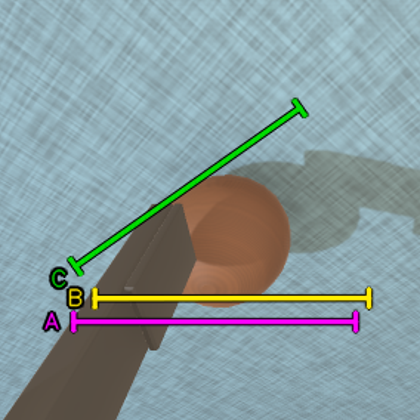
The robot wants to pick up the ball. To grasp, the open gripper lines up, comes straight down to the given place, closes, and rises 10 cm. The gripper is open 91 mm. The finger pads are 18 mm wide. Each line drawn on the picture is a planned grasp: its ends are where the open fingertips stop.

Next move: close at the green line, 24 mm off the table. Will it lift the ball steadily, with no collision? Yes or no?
No
